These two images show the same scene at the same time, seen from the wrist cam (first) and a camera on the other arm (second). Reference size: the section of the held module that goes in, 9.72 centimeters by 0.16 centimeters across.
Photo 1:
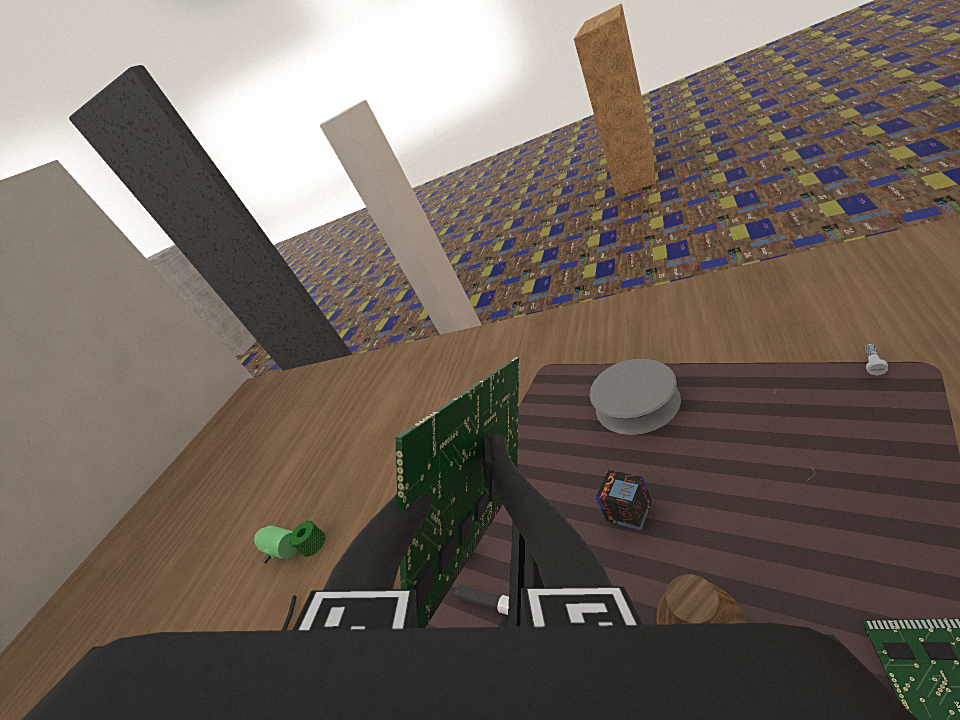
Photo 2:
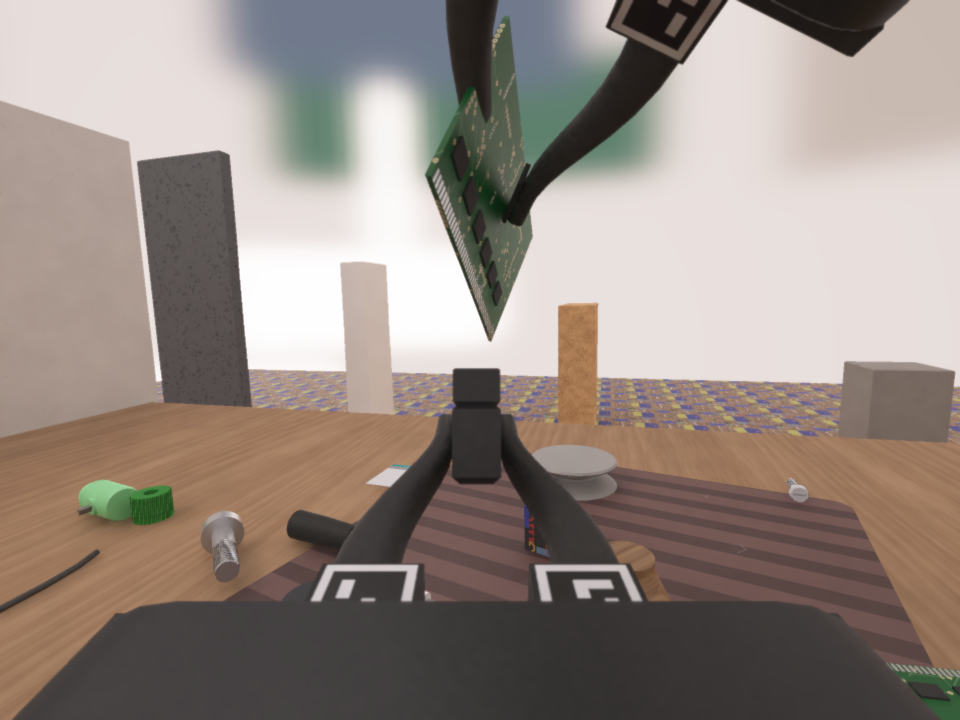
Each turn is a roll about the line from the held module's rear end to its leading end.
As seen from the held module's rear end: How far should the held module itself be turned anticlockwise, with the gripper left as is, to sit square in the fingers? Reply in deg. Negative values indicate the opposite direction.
+21.4

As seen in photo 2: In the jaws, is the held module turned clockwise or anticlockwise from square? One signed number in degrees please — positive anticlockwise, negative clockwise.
+21.4
